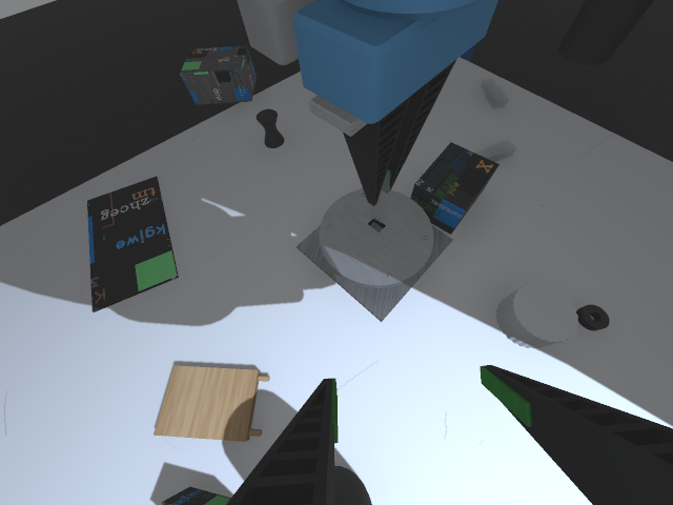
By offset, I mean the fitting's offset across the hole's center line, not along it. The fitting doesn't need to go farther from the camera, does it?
Yes, it does.
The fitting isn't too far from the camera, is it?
No, it isn't.
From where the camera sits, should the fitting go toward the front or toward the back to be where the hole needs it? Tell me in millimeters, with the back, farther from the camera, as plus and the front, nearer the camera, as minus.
+6.8 mm
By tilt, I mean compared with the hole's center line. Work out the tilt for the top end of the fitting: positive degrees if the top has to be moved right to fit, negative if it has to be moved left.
+9°
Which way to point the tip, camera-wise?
Away from the camera.
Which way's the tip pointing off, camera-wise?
Toward the camera.
